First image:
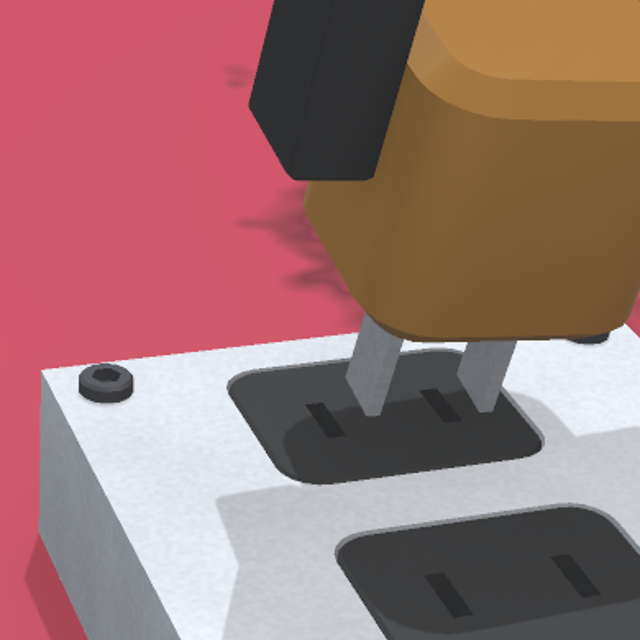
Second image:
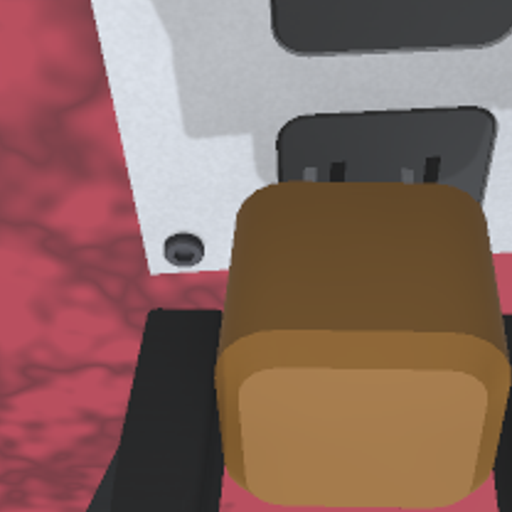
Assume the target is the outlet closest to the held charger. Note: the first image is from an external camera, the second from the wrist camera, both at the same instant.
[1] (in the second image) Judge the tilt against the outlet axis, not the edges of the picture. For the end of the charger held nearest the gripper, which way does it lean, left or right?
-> left
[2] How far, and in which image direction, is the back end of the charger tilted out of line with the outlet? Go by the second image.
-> 5° to the left
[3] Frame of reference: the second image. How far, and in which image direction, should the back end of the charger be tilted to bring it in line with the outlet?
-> 5° to the right
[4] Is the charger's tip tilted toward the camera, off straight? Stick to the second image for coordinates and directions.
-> No.
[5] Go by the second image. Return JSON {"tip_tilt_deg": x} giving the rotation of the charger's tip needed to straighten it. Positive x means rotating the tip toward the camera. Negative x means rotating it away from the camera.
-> {"tip_tilt_deg": 10}
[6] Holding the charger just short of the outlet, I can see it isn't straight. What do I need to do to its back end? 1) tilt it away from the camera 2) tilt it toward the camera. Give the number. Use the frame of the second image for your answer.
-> 1
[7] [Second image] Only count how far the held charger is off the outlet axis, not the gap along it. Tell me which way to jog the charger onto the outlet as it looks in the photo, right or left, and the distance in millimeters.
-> Right, 3.7 millimeters
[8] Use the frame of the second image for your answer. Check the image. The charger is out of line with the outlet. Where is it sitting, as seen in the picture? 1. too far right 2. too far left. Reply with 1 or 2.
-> 2
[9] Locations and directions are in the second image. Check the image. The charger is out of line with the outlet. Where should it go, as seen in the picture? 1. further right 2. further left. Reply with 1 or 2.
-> 1
